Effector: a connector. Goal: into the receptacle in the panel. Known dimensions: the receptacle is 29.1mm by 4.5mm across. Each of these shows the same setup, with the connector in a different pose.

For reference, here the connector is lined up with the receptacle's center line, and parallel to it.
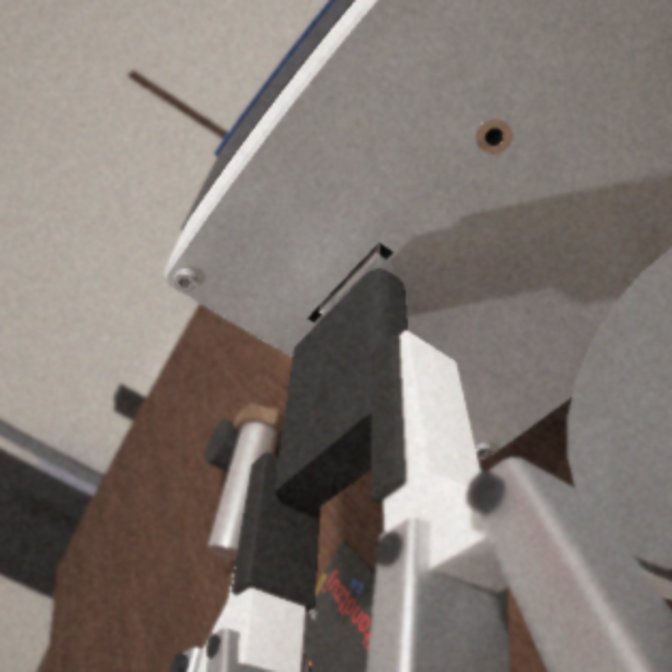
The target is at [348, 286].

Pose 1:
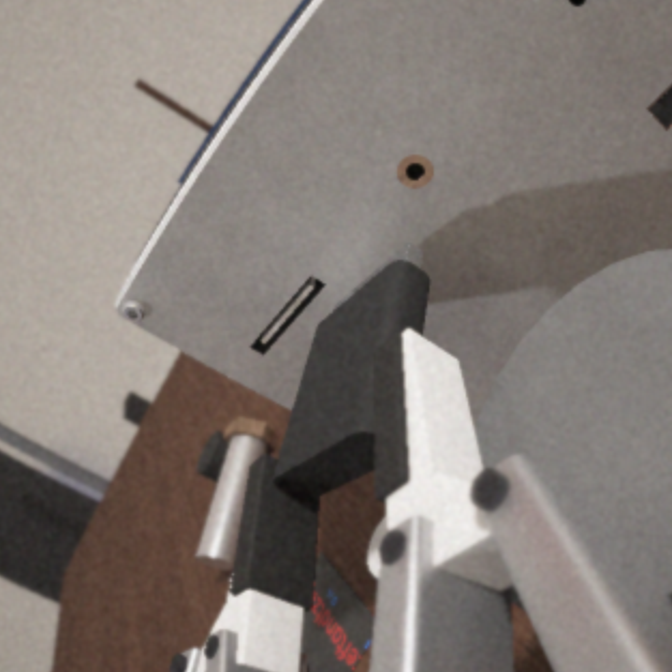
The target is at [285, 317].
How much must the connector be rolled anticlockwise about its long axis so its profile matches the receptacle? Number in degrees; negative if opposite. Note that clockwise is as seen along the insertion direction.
0
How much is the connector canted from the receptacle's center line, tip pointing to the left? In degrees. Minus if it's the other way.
-8
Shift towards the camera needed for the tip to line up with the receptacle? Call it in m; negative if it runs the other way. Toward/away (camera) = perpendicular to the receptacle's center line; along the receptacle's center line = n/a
-0.018

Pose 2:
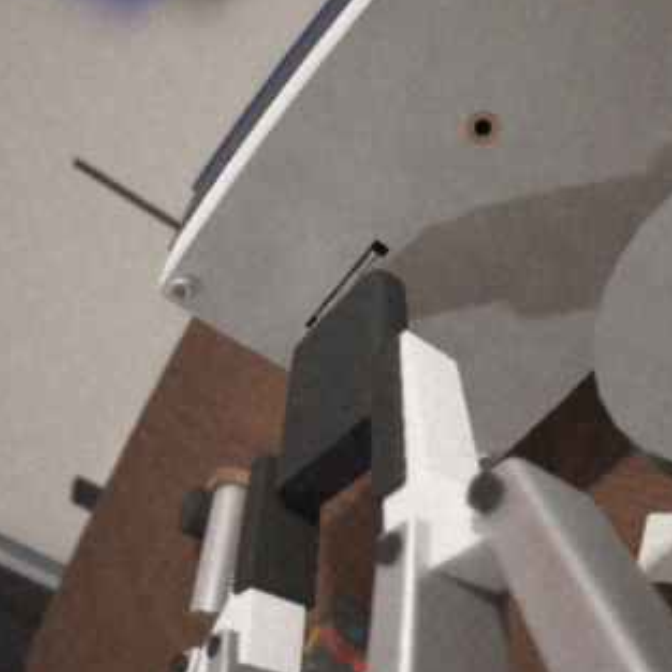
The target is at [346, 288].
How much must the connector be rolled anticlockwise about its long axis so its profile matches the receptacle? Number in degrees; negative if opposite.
0
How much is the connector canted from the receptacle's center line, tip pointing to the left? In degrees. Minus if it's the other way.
-7
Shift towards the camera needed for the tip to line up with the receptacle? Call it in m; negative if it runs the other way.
0.000

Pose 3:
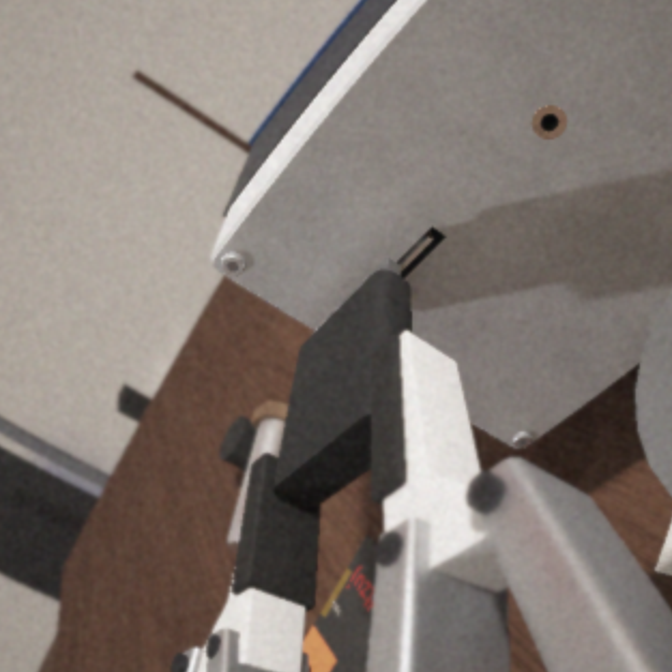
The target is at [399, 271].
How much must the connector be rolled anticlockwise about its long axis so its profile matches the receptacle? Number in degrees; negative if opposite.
0
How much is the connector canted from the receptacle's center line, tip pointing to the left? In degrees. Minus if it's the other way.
-2
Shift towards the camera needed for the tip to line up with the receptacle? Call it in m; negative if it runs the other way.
+0.003

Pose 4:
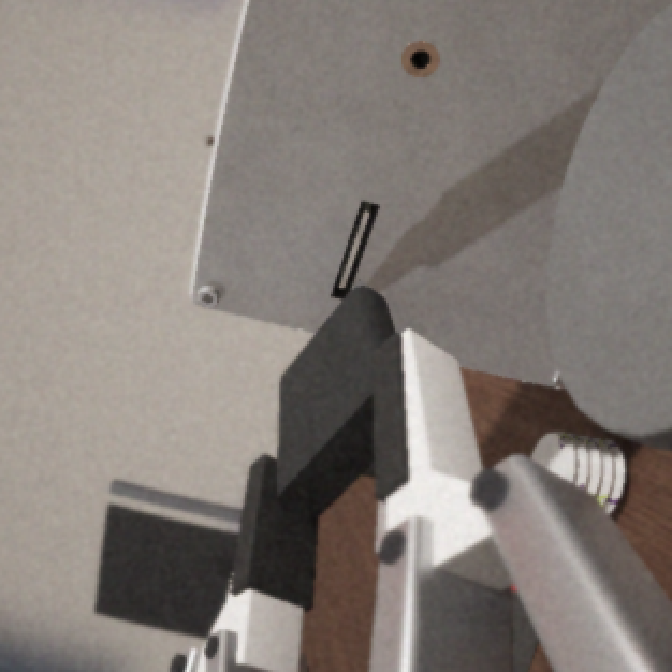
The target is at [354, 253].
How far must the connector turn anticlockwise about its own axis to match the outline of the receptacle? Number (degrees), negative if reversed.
+22
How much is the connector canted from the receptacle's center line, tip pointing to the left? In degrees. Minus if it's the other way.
+5
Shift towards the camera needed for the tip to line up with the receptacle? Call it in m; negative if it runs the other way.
+0.014

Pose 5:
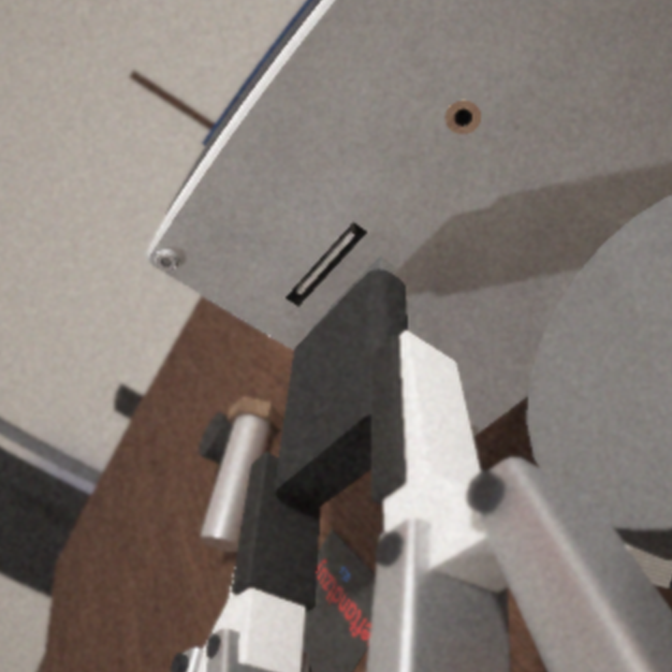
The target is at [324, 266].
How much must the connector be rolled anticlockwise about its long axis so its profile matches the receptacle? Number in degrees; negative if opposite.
0
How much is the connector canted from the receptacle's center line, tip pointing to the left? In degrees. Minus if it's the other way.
0
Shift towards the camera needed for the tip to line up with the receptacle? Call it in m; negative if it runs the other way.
+0.002

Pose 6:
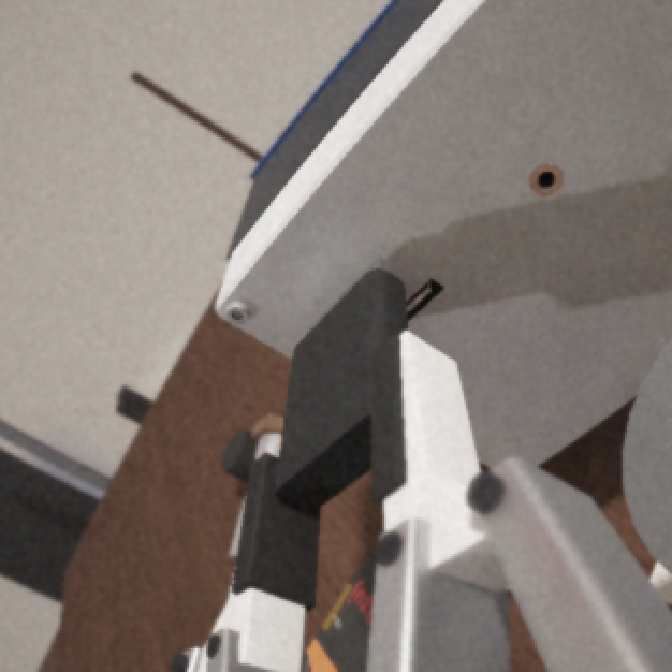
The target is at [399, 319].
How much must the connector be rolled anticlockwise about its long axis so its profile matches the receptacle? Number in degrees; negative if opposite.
0
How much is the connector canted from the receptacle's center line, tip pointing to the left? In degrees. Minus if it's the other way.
0
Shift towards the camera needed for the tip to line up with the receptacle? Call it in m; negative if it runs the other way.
-0.009
